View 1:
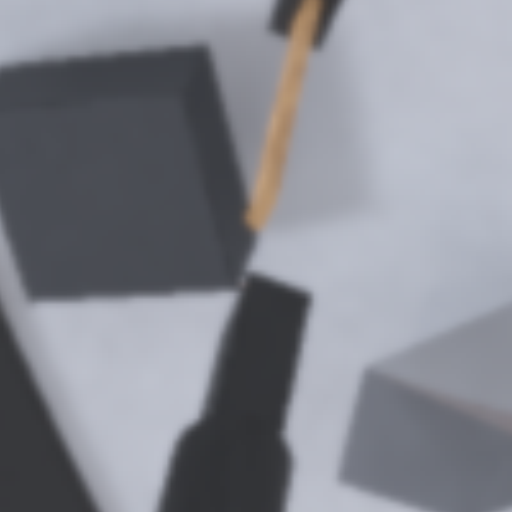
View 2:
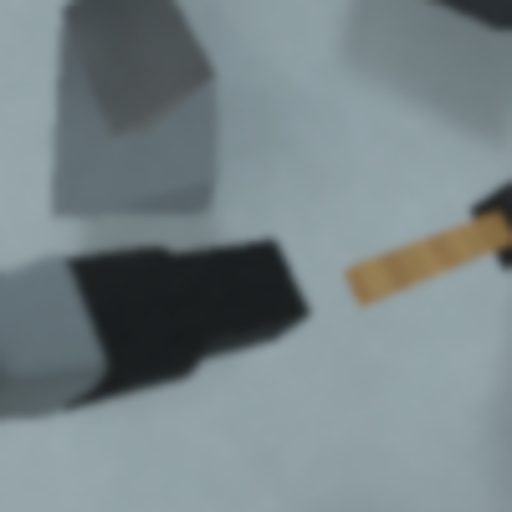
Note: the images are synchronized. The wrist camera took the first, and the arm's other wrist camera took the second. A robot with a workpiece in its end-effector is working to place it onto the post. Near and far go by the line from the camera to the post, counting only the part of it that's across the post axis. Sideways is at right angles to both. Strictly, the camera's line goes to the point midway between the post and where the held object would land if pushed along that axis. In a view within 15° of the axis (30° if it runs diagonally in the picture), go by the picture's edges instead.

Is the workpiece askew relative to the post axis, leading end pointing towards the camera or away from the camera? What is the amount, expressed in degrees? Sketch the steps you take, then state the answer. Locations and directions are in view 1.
Leading end at (266, 312)
20 mm back along its center line: (237, 440)
If it were straight, that would be at (245, 431)
The difference has a component of 10.6 px away from the camera
At about 6.8 px/mm, that's 10.6 / 6.8 = 1.6 mm
Its back end leans asin(1.6 / 20) = 5° that way, so its leading end points towards the camera
So: towards, 5°
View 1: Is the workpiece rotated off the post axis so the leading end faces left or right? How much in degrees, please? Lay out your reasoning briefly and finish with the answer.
Leading end at (266, 312)
20 mm back along its center line: (237, 440)
If it were straight, that would be at (245, 431)
The difference has a component of 6.3 px left
At about 9.45 px/mm, that's 6.3 / 9.45 = 0.7 mm
Its back end leans asin(0.7 / 20) = 2° that way, so its leading end points right
So: right, 2°
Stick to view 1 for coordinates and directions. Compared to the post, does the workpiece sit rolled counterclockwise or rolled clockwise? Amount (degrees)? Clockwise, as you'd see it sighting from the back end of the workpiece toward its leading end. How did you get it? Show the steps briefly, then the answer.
Across its leading end, its midline runs from (234, 301) to (298, 324)
Matched to the post, that would run from (235, 300) to (298, 324)
So it's rolled about 1° counterclockwise
So: counterclockwise, 1°
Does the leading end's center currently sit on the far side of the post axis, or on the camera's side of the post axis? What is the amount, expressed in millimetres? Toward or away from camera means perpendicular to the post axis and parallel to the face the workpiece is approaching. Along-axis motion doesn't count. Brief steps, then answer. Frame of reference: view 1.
View 1: leading end at (266, 312), post at (262, 210)
View 2: leading end at (275, 289), post at (356, 287)
Let g be the gap along the axis, d the offset away from view 1's camera, and s the offset to the right in view 1
s ≈ 2.8 mm
In view 1 it looks 11.3 mm out along the axis: 0.59 g + 0.81 d - 0.01 s = 11.3
In view 2 it looks -3.6 mm across the axis (down is positive): -0.93 d + 0.36 s = -3.6
Solving: g = 12.4 mm, d = 5.0 mm
So: far side, 5.0 mm
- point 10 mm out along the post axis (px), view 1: (251, 261)
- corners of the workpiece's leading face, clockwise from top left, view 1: (250, 267), (315, 291), (282, 356), (220, 333)
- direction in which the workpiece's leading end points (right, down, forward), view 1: [-0.02, -0.60, 0.80]
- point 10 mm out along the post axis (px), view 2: (319, 302)
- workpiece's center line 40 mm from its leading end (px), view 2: (66, 331)
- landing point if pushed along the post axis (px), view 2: (323, 271)
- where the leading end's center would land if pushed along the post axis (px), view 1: (278, 248)
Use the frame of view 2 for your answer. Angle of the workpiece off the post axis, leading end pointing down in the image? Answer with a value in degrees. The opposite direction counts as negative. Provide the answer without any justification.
5
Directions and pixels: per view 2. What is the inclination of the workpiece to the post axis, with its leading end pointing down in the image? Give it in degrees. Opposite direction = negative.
5
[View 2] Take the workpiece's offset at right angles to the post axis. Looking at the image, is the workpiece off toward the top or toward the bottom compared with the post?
It's off toward the top of the image.
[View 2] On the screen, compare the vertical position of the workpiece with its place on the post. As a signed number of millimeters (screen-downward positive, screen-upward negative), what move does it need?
+3.6 mm
